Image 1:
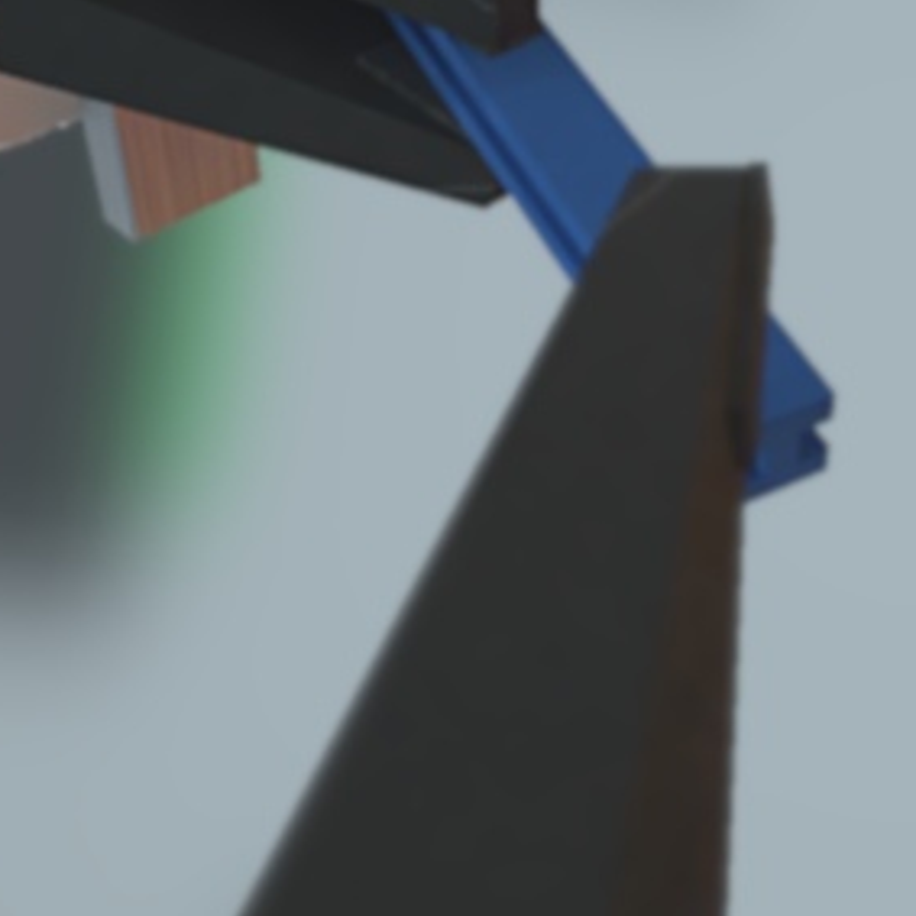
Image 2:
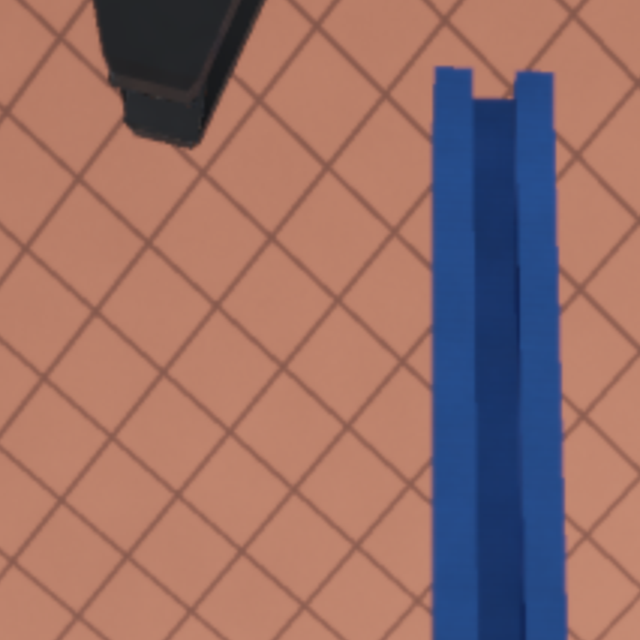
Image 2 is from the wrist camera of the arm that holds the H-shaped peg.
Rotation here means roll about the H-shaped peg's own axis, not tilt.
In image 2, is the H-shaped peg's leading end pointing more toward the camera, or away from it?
away
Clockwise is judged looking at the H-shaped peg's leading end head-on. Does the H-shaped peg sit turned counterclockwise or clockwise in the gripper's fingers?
counterclockwise
